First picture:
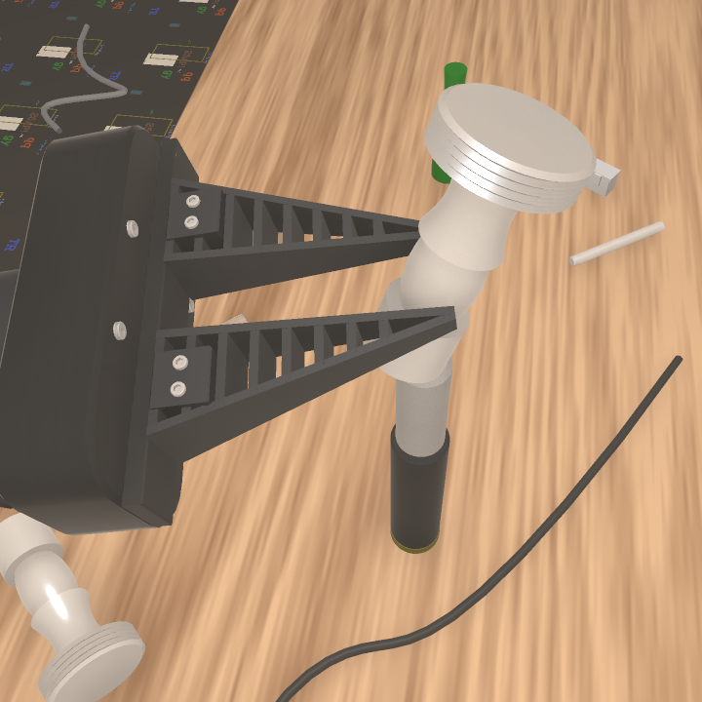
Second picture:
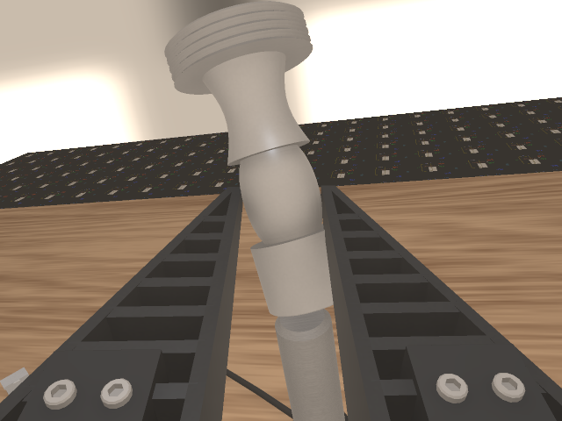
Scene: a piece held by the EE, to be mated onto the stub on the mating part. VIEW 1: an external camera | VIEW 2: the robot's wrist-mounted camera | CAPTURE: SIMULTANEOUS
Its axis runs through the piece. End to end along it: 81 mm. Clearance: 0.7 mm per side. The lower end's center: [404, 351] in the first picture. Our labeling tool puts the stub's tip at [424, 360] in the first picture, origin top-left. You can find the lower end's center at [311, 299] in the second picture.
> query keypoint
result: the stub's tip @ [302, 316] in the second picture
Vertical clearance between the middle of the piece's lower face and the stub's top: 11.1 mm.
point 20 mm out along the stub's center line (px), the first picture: [426, 323]
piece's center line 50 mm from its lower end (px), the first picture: [468, 226]
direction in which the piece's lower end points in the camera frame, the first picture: [-0.29, 0.68, 0.68]
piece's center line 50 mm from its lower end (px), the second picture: [264, 138]
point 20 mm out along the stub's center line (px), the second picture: [293, 264]
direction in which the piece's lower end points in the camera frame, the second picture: [0.28, 0.96, 0.05]
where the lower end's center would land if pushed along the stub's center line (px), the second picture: [316, 329]
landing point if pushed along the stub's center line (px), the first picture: [404, 371]
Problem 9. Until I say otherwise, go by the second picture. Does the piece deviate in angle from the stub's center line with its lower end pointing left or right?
right
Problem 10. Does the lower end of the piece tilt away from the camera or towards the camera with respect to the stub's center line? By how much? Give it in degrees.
towards, 20 degrees
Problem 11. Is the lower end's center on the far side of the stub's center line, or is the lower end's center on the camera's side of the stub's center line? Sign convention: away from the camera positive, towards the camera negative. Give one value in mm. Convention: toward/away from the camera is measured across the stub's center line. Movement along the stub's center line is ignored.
-7
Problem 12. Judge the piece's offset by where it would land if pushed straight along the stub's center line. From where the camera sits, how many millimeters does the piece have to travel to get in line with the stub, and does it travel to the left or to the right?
4 mm, to the left
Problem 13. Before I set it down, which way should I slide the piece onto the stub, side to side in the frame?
Left
